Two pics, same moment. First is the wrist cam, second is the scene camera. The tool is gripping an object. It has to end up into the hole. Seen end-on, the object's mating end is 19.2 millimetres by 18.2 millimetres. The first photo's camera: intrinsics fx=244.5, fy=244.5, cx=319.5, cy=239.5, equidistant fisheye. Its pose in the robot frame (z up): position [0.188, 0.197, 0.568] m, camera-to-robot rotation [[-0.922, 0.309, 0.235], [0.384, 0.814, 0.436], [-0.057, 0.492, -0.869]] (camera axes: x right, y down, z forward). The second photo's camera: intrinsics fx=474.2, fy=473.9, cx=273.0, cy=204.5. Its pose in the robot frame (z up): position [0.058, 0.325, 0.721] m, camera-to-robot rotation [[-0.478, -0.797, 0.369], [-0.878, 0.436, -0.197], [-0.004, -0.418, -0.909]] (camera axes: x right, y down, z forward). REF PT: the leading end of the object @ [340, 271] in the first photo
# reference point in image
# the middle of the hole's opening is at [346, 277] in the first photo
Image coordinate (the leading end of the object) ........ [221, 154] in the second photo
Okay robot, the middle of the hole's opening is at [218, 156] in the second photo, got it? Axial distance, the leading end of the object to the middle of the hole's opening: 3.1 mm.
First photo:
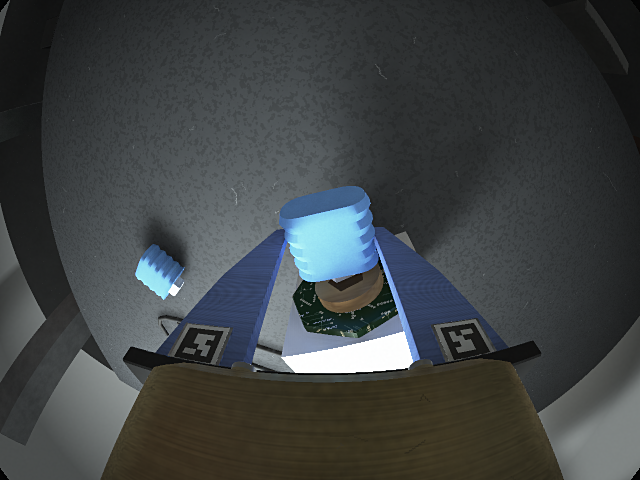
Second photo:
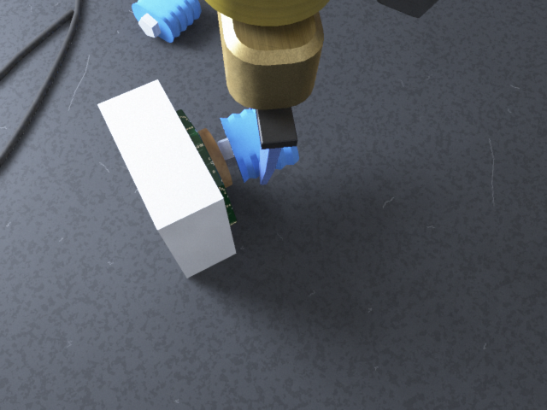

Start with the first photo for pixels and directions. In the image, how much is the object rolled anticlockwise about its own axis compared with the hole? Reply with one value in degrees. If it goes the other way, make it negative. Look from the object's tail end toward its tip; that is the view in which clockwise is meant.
2
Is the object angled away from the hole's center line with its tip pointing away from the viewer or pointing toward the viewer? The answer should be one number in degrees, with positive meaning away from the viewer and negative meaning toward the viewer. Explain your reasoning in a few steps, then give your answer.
If it were straight, the object would be seen about 55° from end-on
It's seen about 49° from end-on
Its tail end leans 55 - 49 = 6° toward the viewer, so its tip points away from the viewer
Answer: 6
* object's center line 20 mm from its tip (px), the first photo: [333, 244]
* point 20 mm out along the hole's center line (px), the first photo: [334, 249]
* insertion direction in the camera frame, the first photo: [0.38, 0.81, 0.44]
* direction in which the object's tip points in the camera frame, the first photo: [0.25, 0.81, 0.54]
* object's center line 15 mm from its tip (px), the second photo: [242, 146]
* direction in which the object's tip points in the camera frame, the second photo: [-0.94, 0.35, -0.06]
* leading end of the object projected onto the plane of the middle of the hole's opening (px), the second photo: [217, 156]
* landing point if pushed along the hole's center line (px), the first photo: [342, 275]
